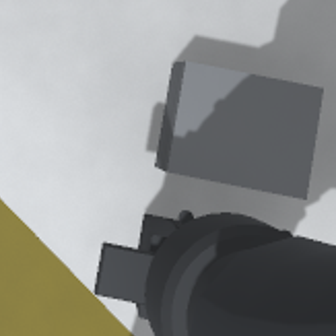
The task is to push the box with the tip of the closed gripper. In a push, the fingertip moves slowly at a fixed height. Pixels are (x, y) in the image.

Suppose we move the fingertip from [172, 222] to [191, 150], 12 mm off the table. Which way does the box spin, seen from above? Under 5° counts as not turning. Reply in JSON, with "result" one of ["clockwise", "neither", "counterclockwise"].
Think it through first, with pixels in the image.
In the image, it goes mostly up.
The center of mass is at [236, 128].
The push's line passes left of the center of mass.
Pushing up, left of the center of mass, turns it clockwise.
Answer: {"result": "clockwise"}
